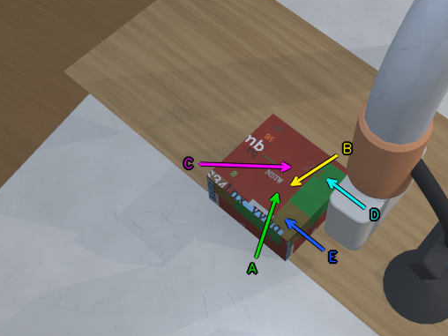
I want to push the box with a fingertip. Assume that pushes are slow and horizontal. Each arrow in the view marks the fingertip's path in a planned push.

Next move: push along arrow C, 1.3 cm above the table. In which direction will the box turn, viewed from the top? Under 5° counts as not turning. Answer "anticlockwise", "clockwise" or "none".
clockwise
